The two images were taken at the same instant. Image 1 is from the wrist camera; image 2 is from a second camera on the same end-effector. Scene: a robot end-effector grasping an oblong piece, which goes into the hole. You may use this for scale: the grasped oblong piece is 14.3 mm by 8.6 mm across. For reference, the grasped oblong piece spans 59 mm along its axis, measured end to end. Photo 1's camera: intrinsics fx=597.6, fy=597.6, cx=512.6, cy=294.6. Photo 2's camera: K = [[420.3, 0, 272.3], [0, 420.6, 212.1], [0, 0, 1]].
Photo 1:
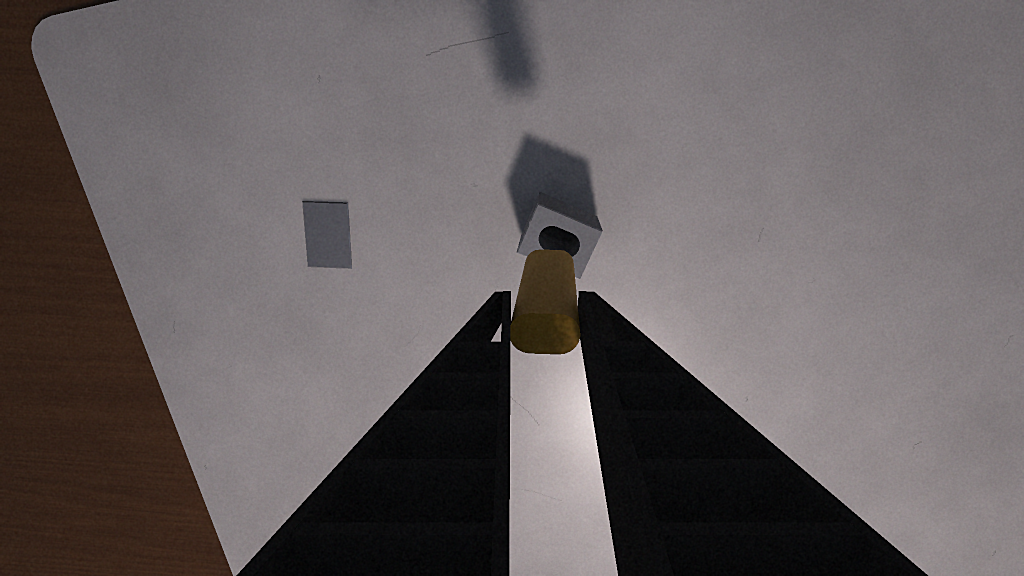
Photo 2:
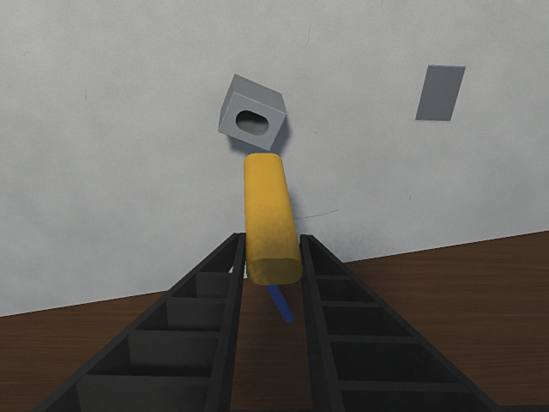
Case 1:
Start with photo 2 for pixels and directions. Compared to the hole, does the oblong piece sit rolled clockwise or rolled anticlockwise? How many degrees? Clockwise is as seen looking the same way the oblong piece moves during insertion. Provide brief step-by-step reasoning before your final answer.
Across its tip, its midline runs from [243, 164] to [282, 164]
Matched to the hole, that would run from [245, 157] to [280, 170]
So it's rolled about 22° anticlockwise
Answer: Anticlockwise, 22 degrees
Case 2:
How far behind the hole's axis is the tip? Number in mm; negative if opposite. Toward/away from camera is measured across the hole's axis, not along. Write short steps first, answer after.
Photo 2: tip at [263, 164], hole at [252, 123]
Photo 1: tip at [549, 264], hole at [559, 242]
Let g be the gap along the axis, d the offset away from photo 2's camera, and s the offset to the right in photo 2
s ≈ 3.0 mm
In photo 2 it looks 14.7 mm out along the axis: 0.35 g + 0.94 d - 0.02 s = 14.7
In photo 1 it looks 6.4 mm out along the axis: 0.22 g - 0.98 d + 0.03 s = 6.4
Solving: g = 37.1 mm, d = 1.9 mm
Answer: 1.9
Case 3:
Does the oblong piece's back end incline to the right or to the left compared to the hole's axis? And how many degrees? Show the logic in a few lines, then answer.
Tip at [263, 164]
50 mm back along its center line: [272, 249]
If it were straight, that would be at [271, 246]
The difference has a component of 1.1 px to the right
At about 3.78 px/mm, that's 1.1 / 3.78 = 0.3 mm
Its back end leans asin(0.3 / 50) = 0° that way
Answer: 0 degrees
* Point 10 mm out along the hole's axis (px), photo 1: [559, 248]
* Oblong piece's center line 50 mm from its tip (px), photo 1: [545, 319]
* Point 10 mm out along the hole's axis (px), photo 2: [252, 131]
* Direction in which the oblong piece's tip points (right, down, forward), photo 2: [-0.07, -0.55, 0.83]
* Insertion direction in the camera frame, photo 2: [-0.06, -0.53, 0.84]
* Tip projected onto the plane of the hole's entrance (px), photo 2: [259, 126]
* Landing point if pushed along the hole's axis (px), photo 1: [550, 237]
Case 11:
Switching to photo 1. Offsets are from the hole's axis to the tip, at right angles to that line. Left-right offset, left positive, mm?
3.1 mm
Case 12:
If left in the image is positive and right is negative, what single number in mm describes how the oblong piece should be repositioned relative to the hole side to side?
-3.1 mm
